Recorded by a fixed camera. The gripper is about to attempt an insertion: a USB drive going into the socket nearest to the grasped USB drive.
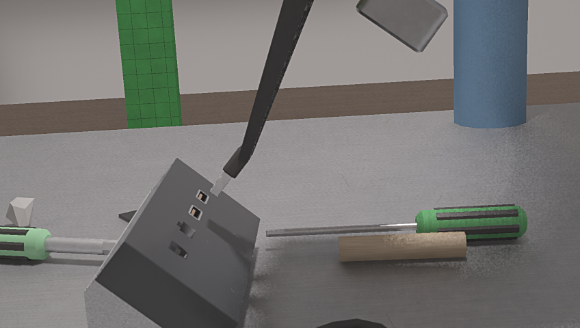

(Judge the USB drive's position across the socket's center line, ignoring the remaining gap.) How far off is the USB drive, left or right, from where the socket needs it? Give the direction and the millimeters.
1.2 mm right

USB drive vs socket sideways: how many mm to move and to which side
1.2 mm, left

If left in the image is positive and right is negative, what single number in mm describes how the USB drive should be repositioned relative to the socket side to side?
+1.2 mm

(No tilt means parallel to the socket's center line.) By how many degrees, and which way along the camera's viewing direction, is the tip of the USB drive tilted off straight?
10.1° toward the camera

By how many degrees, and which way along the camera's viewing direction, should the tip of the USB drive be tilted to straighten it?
10.1° away from the camera
